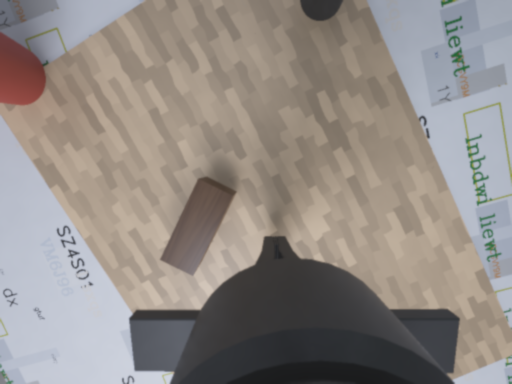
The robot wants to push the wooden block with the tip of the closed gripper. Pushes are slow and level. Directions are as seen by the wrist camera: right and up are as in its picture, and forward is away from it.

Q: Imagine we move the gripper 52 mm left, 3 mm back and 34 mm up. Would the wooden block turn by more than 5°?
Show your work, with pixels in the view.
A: The push goes from [274, 248] to [210, 206].
In the view, it goes mostly left.
The center of mass is at [200, 224].
The push's line passes above the center of mass.
Pushing left, above the center of mass, turns it counterclockwise.
Answer: Yes.
